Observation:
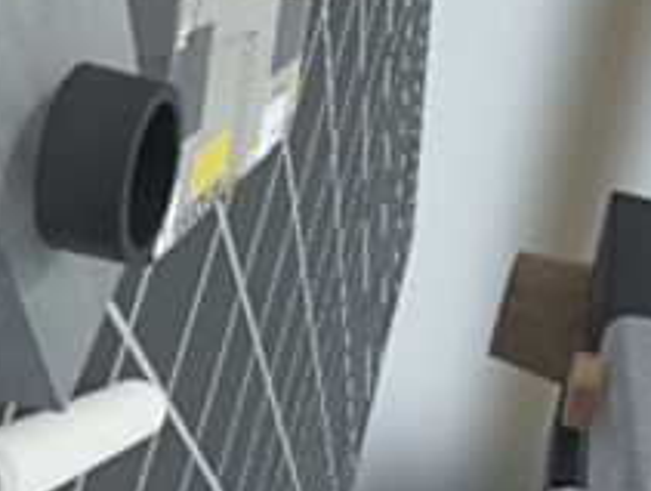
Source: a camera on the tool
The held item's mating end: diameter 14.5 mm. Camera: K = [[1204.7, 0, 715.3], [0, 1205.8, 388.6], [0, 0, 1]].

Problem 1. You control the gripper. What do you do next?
Tilt the held item's back end 4° toward the top of the picture, pivoting on its tip. Move the held item 4.4 mm toward the top of the picture and 7.1 mm further from the camera. Then push it straight in.
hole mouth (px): (153, 175)
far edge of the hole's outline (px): (172, 181)
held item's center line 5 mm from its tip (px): (551, 317)
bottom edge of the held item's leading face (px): (488, 355)
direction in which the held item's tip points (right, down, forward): [-0.93, -0.27, -0.24]

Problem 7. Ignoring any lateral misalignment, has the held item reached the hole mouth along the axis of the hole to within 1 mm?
no
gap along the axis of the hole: 36.0 mm
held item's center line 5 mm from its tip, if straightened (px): (552, 314)
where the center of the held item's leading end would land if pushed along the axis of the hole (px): (124, 215)
